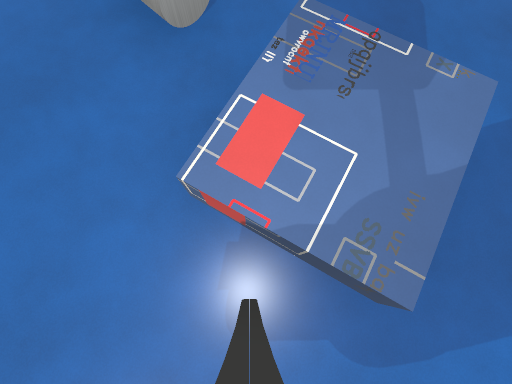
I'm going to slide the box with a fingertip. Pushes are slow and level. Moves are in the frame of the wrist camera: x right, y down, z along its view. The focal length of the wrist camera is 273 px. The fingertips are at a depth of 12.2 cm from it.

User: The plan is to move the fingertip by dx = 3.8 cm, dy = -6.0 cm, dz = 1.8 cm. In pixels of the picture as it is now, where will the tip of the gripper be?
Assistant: (324, 176)

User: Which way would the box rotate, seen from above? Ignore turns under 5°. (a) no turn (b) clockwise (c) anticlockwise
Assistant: a

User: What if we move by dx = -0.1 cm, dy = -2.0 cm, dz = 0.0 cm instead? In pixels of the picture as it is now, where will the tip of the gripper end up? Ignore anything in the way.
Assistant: (247, 264)
